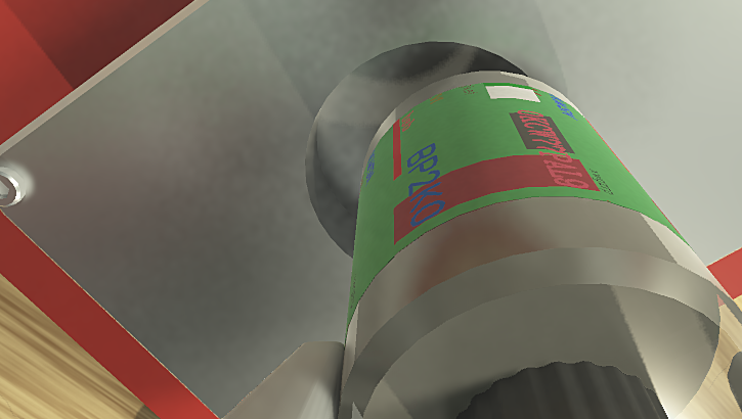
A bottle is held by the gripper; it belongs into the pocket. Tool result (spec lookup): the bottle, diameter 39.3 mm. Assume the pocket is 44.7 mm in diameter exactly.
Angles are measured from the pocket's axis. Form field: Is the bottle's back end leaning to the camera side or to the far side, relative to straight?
The back end leans 5° to the far side.
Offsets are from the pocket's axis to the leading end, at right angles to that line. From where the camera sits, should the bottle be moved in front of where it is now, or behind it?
in front
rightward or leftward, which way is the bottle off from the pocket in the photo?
rightward
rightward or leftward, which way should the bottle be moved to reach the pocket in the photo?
leftward
